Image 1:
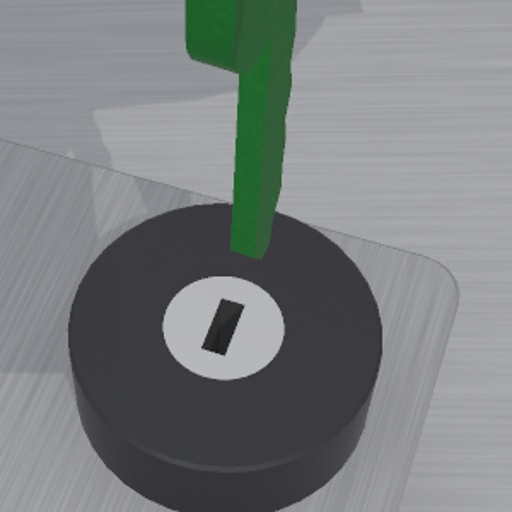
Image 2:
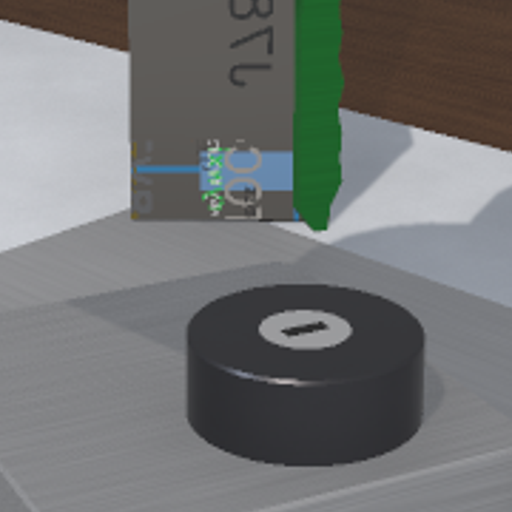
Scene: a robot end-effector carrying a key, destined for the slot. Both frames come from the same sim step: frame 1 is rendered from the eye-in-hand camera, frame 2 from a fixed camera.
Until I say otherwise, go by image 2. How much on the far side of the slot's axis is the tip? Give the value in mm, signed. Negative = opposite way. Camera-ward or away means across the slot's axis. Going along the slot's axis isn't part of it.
-2.0
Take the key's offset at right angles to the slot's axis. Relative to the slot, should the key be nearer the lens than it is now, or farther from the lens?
Farther
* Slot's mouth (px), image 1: (223, 326)
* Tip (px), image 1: (253, 247)
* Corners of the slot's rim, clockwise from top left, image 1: (221, 298), (245, 305), (224, 356), (201, 348)
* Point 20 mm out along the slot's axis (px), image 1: (228, 208)
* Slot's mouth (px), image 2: (305, 329)
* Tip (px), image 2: (317, 228)
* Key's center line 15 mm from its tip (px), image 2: (319, 115)
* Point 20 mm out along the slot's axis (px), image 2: (307, 184)
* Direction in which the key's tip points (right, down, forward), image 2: [0.00, 0.96, 0.27]
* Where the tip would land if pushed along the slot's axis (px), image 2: (315, 336)
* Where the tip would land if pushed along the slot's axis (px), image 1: (247, 331)
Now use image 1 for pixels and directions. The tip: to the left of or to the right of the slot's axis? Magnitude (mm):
2.4 mm right
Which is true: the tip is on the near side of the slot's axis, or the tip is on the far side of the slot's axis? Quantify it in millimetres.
0.4 mm to the near side
